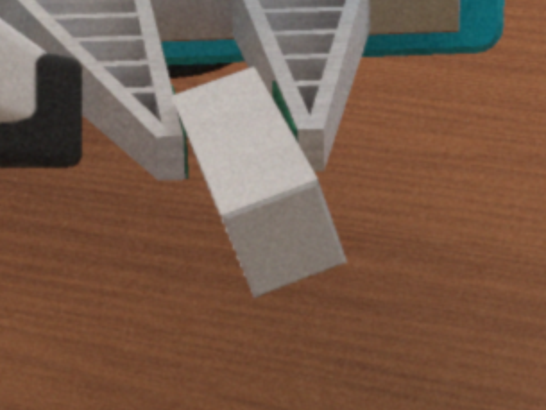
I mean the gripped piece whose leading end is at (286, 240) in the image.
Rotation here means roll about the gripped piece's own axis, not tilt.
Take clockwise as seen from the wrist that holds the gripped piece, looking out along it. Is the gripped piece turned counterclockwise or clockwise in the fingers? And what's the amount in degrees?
Clockwise, 18°

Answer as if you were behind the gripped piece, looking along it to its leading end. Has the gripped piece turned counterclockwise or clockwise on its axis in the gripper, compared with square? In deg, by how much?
Clockwise, 18°

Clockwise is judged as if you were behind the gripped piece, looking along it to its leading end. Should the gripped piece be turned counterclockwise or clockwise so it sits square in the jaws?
Counterclockwise

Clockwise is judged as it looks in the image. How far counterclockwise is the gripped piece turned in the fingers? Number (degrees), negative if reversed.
18
